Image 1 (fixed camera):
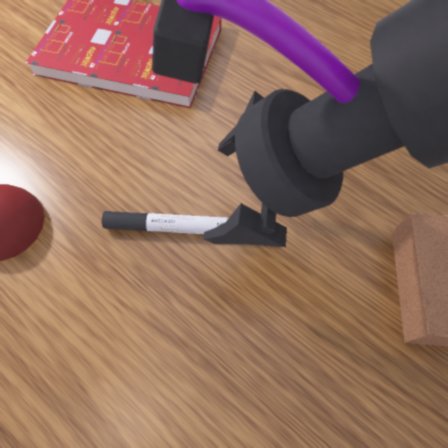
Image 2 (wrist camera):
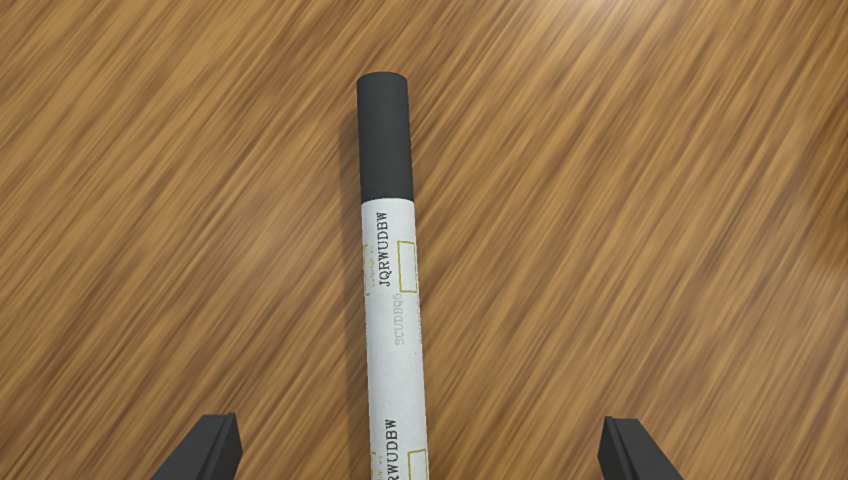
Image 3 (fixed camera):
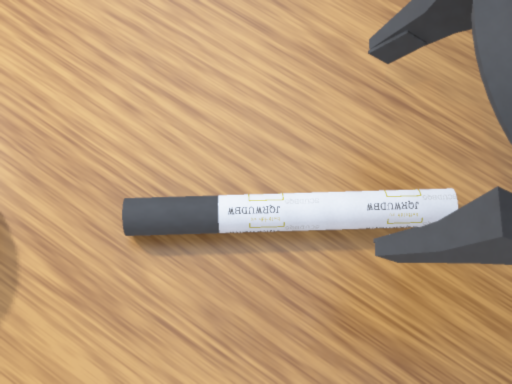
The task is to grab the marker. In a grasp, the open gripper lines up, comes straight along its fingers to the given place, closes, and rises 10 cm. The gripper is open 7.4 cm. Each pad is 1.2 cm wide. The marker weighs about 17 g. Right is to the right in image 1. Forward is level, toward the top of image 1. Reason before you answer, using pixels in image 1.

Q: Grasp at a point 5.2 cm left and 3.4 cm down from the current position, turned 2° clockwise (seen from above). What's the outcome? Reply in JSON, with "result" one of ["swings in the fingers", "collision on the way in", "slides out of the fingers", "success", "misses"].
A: Open fingertips: (146, 251) and (167, 176)
Their height above the table: 2.3 cm
Way in: clear.
Between the pads: nothing. They close 0.5 cm short of it.
Answer: {"result": "misses"}
